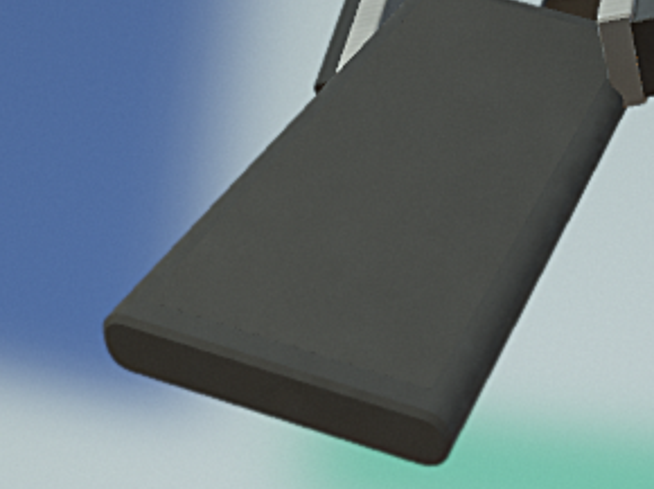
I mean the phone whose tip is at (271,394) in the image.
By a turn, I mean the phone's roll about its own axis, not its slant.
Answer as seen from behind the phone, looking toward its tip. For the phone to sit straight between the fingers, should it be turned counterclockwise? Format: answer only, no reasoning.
no

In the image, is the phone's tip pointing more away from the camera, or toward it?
toward
